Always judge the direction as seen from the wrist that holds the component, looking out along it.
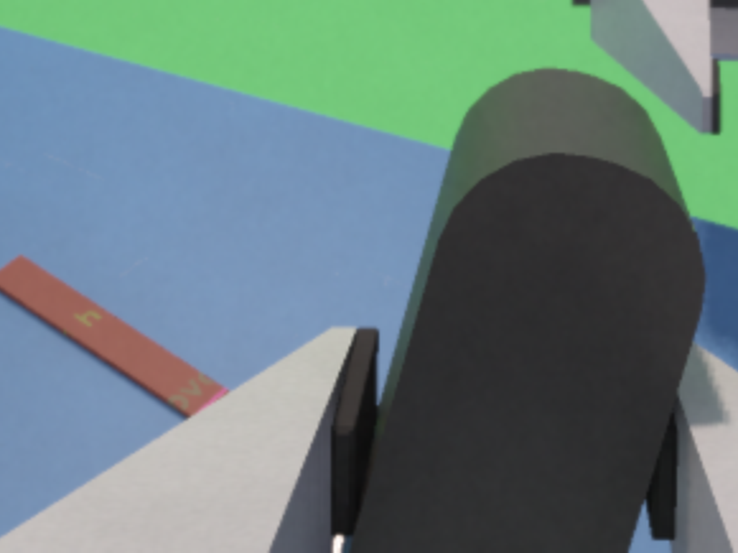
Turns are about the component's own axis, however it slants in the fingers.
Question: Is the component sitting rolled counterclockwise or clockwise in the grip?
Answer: Clockwise
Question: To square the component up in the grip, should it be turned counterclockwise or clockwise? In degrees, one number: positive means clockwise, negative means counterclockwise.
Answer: -15
